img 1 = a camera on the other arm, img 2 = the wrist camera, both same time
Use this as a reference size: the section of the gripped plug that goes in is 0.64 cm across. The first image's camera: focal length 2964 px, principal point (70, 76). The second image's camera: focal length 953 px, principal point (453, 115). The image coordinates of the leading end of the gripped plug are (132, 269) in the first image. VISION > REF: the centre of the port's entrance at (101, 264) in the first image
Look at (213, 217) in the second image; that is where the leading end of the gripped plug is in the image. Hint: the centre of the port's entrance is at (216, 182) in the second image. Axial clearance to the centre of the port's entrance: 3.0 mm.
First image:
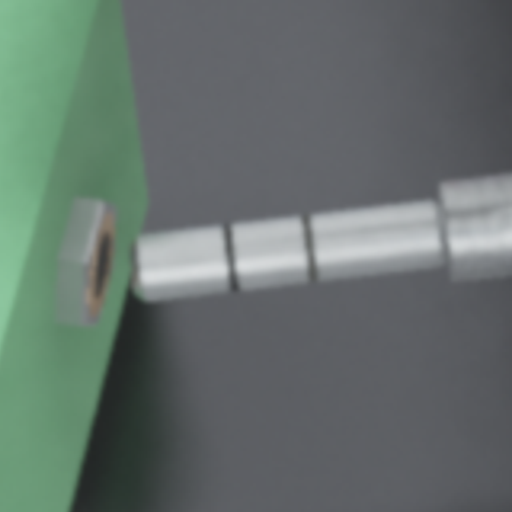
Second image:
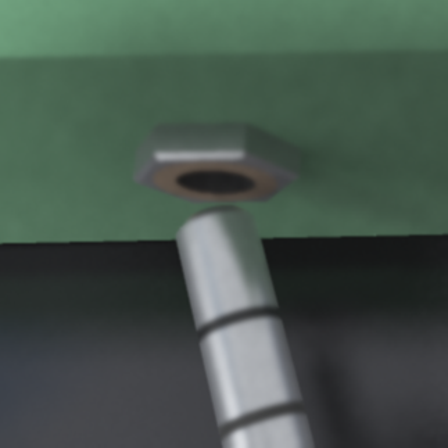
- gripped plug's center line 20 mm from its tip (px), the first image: (341, 244)
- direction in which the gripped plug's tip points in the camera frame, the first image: [-0.99, 0.12, 0.06]
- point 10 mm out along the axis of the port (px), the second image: (206, 301)
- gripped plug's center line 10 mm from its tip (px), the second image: (241, 333)
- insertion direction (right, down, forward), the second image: [-0.02, -0.92, 0.38]
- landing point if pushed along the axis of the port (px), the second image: (216, 182)
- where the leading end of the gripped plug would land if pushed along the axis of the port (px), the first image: (101, 264)
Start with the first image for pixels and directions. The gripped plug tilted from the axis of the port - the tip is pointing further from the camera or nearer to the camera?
nearer
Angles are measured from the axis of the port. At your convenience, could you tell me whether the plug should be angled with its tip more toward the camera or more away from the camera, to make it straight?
Away
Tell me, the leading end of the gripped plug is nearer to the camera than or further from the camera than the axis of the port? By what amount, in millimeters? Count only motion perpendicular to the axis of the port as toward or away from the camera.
0 mm
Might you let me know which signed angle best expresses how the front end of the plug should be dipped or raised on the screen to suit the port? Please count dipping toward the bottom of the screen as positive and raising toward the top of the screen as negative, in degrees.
-16°
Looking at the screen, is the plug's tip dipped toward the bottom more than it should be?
Yes
